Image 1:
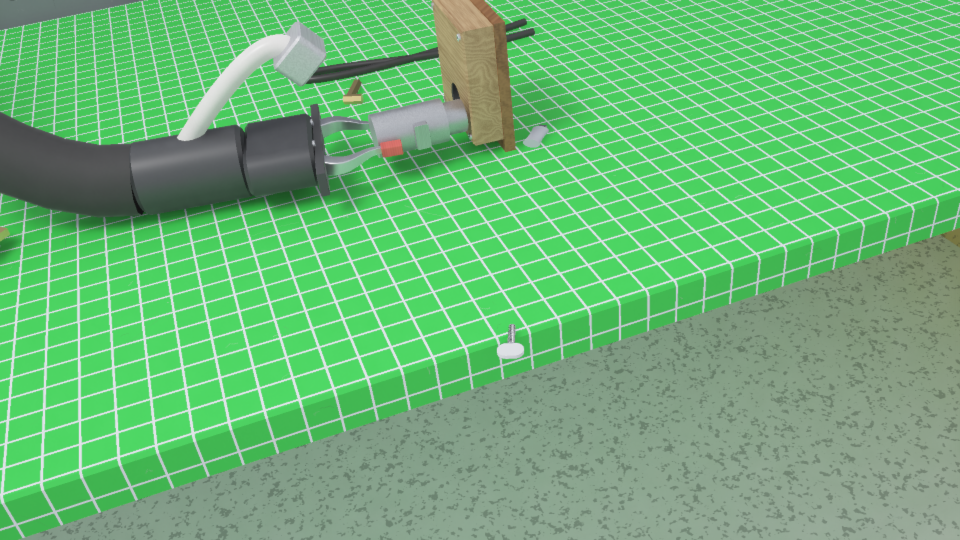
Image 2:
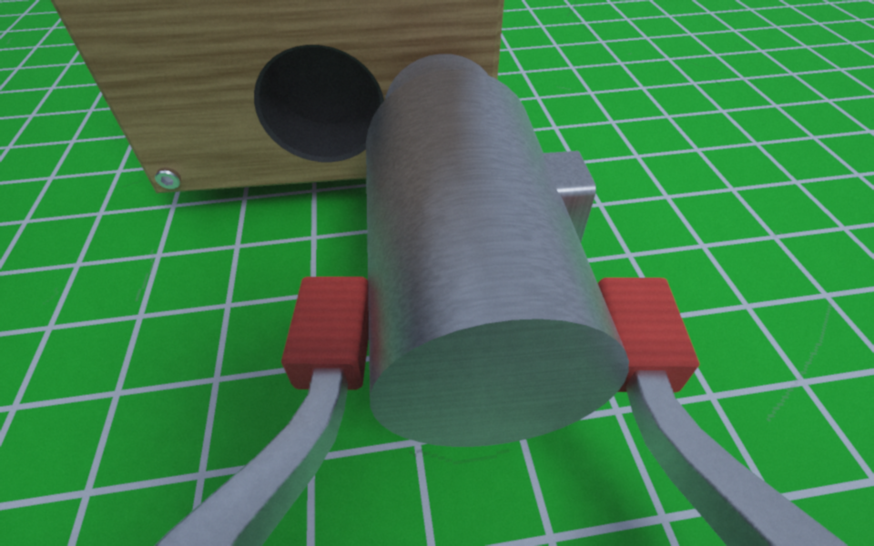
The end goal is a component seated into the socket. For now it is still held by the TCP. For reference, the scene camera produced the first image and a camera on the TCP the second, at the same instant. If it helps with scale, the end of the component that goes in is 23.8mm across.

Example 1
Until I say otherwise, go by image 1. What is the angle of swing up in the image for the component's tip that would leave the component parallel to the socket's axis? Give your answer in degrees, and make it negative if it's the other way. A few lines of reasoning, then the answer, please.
Tip at (463, 114)
50 mm back along its center line: (396, 130)
If it were straight, that would be at (396, 130)
The difference has a component of 0.8 px down in the image
At about 1.43 px/mm, that's 0.8 / 1.43 = 0.6 mm
Its rear end leans asin(0.6 / 50) = 1° that way, so its tip points up in the image
Answer: -1

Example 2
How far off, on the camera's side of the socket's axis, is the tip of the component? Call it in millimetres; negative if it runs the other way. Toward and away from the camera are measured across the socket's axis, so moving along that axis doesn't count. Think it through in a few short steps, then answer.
Image 1: tip at (463, 114), socket at (456, 100)
Image 2: tip at (440, 107), socket at (321, 109)
Let g be the gap along the axis, d the offset away from image 1's camera, and s the offset downward in image 1
s ≈ 11.2 mm
In image 1 it looks -2.6 mm out along the axis: 0.98 g + 0.2 d = -2.6
In image 2 it looks 24.2 mm across the axis (right is positive): -0.75 d + 0.67 s = 24.2
Solving: g = 1.9 mm, d = -22.3 mm
Answer: 22.3

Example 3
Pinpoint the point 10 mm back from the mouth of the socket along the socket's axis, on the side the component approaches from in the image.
(443, 103)

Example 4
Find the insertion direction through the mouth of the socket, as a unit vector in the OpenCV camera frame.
[0.95, -0.25, 0.19]

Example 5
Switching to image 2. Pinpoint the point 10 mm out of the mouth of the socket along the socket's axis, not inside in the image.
(318, 135)

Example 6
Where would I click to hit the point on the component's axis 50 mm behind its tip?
(477, 290)

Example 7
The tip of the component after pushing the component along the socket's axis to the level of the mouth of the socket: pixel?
(439, 102)

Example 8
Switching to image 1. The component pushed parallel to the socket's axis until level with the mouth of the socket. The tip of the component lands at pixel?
(466, 114)
